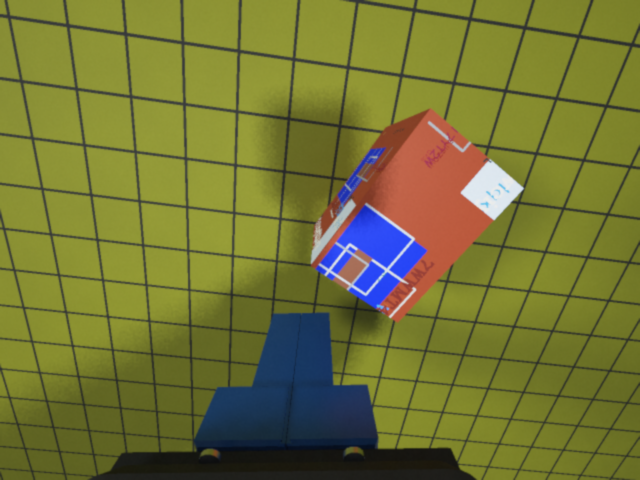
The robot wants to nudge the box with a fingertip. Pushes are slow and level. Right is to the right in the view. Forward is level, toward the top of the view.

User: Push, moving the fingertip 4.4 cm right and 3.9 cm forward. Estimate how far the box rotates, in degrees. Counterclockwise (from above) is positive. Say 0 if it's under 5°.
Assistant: 34
